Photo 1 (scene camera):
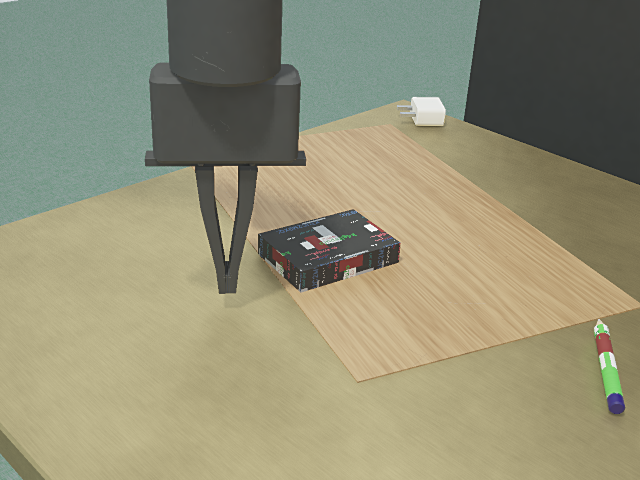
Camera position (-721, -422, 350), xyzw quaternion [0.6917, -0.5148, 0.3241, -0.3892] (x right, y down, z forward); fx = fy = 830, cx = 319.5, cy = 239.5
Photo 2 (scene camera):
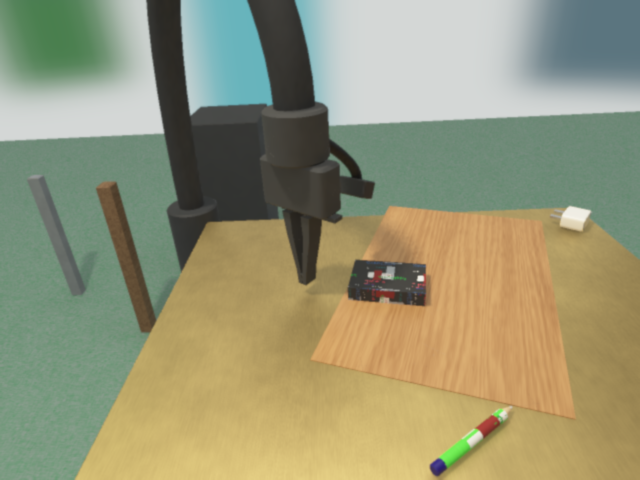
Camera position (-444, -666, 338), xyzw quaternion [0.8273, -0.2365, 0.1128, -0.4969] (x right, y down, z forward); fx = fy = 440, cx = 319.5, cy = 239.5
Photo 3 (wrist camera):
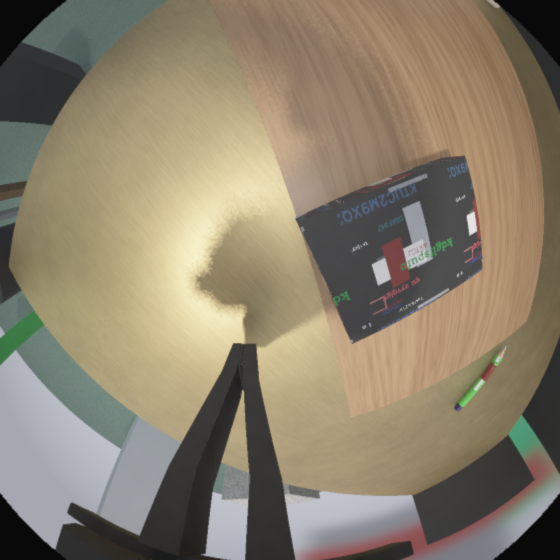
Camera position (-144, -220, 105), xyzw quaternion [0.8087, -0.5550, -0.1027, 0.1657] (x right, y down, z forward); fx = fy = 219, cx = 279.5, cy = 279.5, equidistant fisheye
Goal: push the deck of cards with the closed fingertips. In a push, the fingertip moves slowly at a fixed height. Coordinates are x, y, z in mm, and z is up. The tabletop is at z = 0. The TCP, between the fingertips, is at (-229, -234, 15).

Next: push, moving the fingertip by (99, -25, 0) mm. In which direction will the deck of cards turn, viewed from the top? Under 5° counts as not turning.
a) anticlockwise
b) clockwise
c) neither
b

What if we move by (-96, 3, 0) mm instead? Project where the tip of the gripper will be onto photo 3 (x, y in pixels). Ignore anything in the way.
(212, 428)
